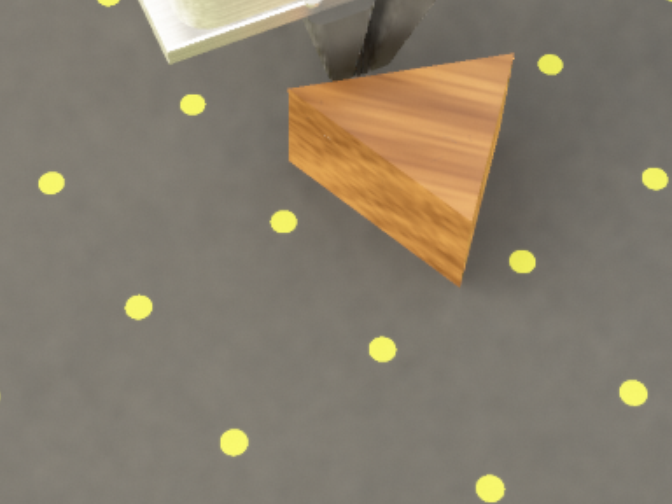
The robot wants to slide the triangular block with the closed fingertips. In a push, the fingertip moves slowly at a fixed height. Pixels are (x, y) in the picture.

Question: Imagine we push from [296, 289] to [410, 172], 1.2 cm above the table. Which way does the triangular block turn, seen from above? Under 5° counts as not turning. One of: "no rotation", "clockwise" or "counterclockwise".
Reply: no rotation
